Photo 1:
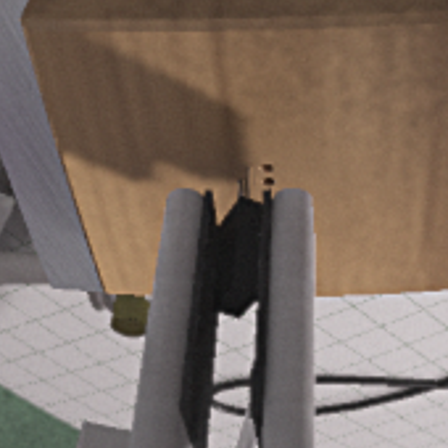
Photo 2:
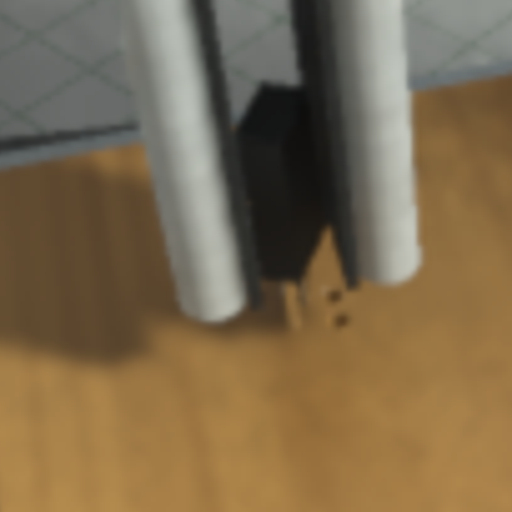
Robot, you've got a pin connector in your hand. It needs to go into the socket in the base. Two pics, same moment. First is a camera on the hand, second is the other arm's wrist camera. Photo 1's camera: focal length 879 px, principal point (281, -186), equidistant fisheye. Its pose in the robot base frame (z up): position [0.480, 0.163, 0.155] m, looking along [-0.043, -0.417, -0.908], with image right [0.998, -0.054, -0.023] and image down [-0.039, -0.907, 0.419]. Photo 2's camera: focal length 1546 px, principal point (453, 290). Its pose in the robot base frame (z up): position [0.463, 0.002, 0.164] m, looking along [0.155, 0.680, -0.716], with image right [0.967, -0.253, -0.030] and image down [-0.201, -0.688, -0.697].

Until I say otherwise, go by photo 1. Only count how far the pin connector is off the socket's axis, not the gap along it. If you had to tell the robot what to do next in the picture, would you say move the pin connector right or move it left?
I'd say move it right.
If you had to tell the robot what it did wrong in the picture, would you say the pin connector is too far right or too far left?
I'd say it's too far left.
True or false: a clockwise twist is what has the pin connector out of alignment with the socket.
True
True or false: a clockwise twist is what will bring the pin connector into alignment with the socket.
False
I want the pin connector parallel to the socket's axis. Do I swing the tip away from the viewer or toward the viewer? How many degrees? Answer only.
0 degrees
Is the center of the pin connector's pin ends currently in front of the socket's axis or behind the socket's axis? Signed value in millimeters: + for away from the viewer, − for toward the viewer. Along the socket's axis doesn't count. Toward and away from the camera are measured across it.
0.2
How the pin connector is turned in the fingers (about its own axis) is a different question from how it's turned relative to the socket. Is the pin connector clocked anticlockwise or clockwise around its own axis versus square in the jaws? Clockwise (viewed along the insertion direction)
clockwise
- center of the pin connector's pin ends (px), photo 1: (246, 176)
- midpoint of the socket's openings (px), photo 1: (267, 175)
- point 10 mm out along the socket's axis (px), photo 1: (264, 238)
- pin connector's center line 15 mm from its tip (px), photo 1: (239, 273)
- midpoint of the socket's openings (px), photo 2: (335, 307)
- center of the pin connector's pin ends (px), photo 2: (300, 312)
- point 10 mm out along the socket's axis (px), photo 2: (322, 208)
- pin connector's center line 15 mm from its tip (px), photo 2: (277, 158)
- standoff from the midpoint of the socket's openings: 0.2 mm
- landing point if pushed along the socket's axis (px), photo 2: (300, 313)
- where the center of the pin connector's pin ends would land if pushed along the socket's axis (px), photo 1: (246, 175)
